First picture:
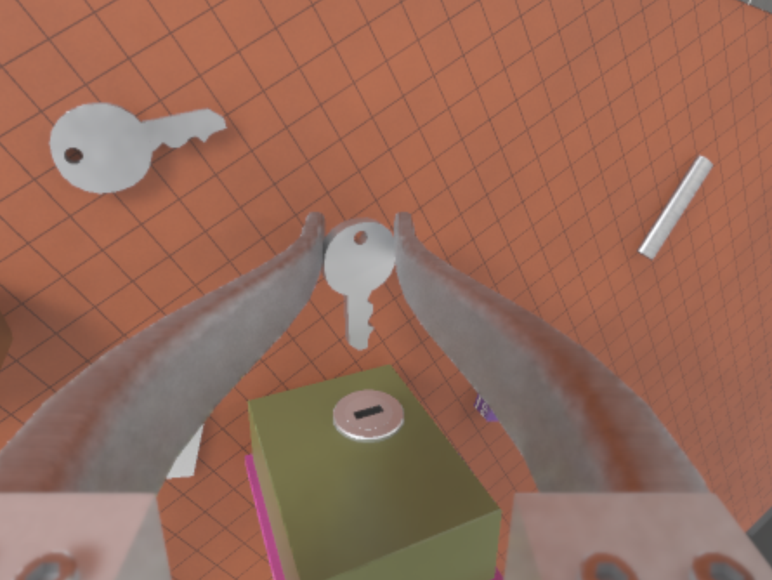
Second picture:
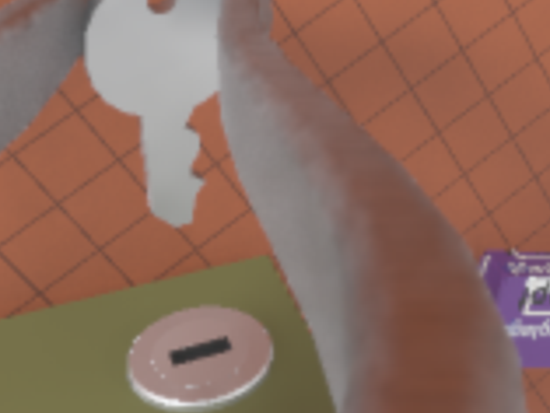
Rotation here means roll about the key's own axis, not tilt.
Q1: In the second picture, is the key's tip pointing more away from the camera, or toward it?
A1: away
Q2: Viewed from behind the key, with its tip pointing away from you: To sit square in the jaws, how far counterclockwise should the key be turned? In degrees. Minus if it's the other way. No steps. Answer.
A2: -25
